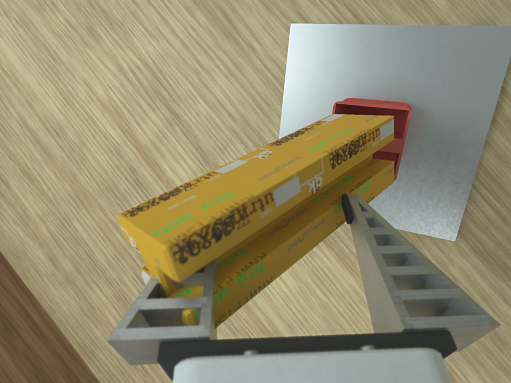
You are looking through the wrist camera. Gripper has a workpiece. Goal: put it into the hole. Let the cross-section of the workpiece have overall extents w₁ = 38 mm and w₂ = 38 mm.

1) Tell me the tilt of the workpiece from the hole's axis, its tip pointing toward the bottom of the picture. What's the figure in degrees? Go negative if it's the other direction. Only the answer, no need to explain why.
-14
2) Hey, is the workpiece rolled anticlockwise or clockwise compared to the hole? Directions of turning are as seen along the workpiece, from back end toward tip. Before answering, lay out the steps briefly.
Across its tip, its midline runs from [361, 116] to [364, 174]
Matched to the hole, that would run from [366, 116] to [360, 173]
So it's rolled about 9° anticlockwise
Answer: anticlockwise
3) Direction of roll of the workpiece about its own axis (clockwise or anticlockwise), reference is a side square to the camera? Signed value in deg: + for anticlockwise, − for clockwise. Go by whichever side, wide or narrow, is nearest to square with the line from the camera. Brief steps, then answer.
Across its tip, its midline runs from [361, 116] to [364, 174]
Square to the camera, that would run from [346, 121] to [380, 172]
So it's rolled about 34° clockwise
Answer: -34
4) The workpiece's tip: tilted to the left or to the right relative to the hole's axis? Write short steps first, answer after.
Tip at [363, 146]
50 mm back along its center line: [309, 179]
If it were straight, that would be at [353, 161]
The difference has a component of 44.3 px to the left
At about 2.14 px/mm, that's 44.3 / 2.14 = 20.7 mm
Its back end leans asin(20.7 / 50) = 24° that way, so its tip points to the right
Answer: right
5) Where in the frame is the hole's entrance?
[364, 141]
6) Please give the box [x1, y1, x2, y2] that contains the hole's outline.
[327, 103, 407, 179]
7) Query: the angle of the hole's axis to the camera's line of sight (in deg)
8
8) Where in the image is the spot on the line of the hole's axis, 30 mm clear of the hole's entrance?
[359, 148]
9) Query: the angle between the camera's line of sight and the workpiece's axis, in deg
36
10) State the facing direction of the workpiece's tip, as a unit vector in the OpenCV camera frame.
[0.72, -0.41, 0.56]
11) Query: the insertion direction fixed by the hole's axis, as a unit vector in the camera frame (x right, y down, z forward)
[0.39, -0.26, 0.89]
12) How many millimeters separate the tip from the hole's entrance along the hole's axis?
Can't tell exactly from nearly end-on: probably 8 to 30 mm. A look from the side would settle it.
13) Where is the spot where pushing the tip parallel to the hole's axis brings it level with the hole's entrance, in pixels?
[364, 143]
